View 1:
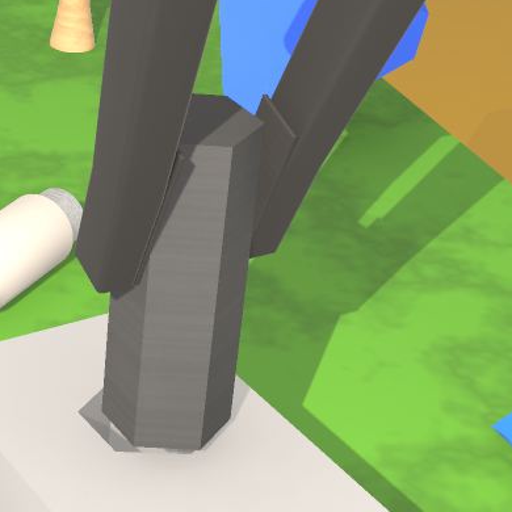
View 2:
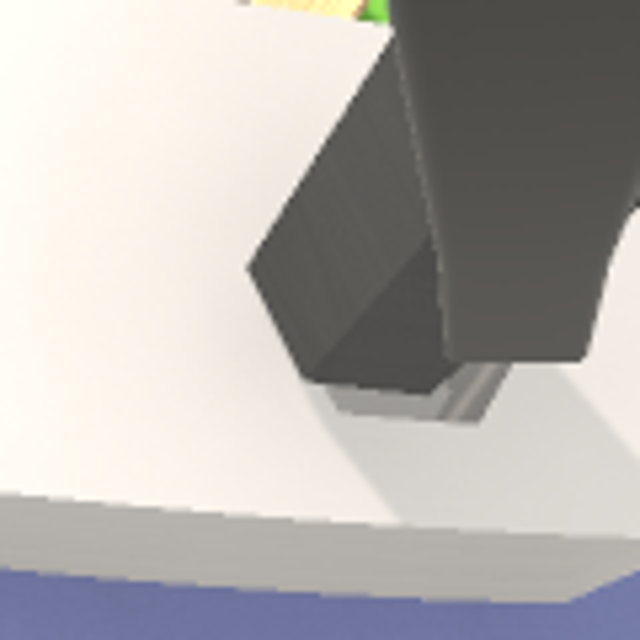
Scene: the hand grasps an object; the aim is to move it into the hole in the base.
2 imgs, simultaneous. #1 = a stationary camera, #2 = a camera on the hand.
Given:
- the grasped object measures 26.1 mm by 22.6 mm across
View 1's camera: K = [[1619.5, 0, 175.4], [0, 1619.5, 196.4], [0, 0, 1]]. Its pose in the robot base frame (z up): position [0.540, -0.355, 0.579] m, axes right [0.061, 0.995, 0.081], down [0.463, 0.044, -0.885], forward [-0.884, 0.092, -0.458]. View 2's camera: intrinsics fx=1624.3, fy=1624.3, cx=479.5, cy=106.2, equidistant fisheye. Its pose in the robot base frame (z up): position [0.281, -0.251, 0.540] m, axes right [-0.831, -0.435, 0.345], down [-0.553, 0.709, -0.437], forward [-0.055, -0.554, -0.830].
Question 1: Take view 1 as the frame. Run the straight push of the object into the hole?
No. Move the object 3.0 mm left and 4.4 mm away from the camera. Then slide it straight in.
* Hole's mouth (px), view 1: (151, 414)
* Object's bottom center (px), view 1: (166, 415)
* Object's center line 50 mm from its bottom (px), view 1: (186, 195)
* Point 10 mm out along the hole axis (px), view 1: (154, 374)
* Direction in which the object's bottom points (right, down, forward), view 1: [-0.08, 0.89, 0.46]
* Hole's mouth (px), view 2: (408, 301)
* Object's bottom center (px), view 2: (369, 284)
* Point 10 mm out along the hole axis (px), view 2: (439, 267)
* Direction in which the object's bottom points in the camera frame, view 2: [-0.35, 0.44, 0.83]
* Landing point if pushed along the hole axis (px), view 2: (360, 295)
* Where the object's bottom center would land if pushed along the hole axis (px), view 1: (164, 428)
